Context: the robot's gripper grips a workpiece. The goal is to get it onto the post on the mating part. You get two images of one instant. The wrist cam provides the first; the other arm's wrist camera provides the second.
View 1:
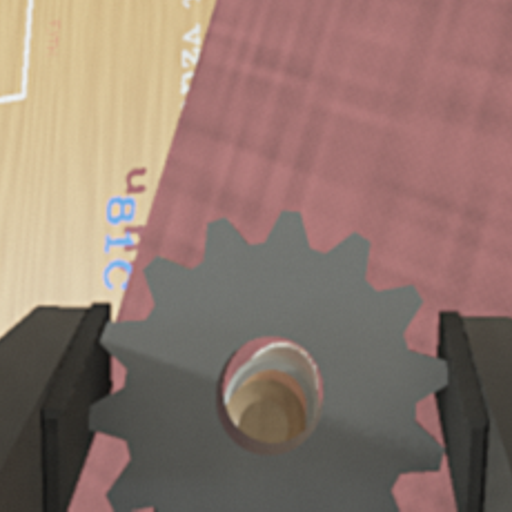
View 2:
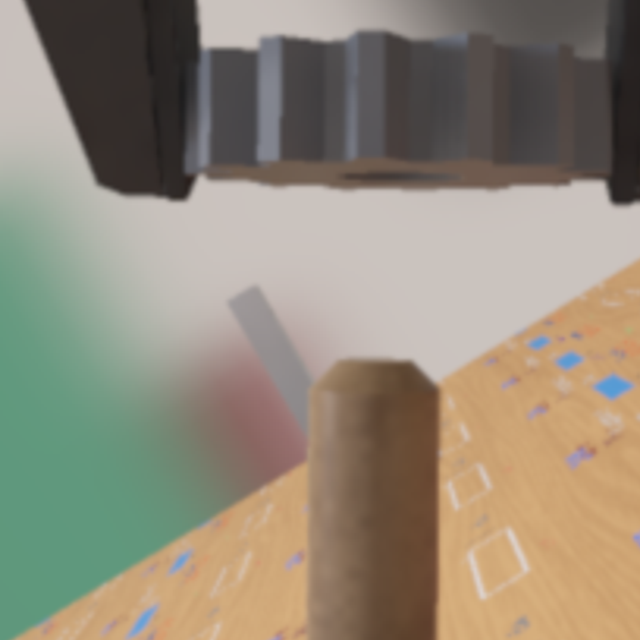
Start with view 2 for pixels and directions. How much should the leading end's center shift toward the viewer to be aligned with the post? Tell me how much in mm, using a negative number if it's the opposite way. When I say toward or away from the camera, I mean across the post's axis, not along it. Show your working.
Leading end at (400, 177), post at (375, 360)
Gap along the axis ≈ 11.7 mm
Pushed straight on, it lands at (397, 356)
Its miss has a component of 3.5 px away from the viewer
Scale that way ≈ 0.84 px/mm
Offset = 3.5 / 0.84 = 4.2 mm
Answer: +4.2

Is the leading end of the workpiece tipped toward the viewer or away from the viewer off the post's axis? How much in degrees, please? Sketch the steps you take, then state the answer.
If it were straight, the workpiece would be seen about 95° from end-on
It's seen about 94° from end-on
Its rear end leans 95 - 94 = 1° toward the viewer, so its leading end points away from the viewer
Answer: away, 1°

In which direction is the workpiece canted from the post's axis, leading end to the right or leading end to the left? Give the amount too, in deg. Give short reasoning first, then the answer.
Leading end at (400, 177)
10 mm back along its center line: (401, 24)
If it were straight, that would be at (402, 25)
The difference has a component of 0.9 px to the left
At about 15.2 px/mm, that's 0.9 / 15.2 = 0.1 mm
Its rear end leans asin(0.1 / 10) = 1° that way, so its leading end points to the right
Answer: right, 1°
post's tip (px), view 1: (263, 427)
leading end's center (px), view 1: (273, 387)
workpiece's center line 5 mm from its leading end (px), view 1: (271, 392)
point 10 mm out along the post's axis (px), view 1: (257, 440)
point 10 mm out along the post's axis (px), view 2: (377, 197)
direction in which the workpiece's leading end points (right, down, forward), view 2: [-0.01, 1.00, -0.04]
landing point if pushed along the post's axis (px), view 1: (277, 378)

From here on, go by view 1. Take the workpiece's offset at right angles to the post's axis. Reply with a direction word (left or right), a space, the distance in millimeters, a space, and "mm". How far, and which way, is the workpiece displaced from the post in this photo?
right 1.3 mm

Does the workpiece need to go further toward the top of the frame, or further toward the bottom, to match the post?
Further toward the bottom

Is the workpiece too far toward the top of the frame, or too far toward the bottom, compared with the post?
Too far toward the top
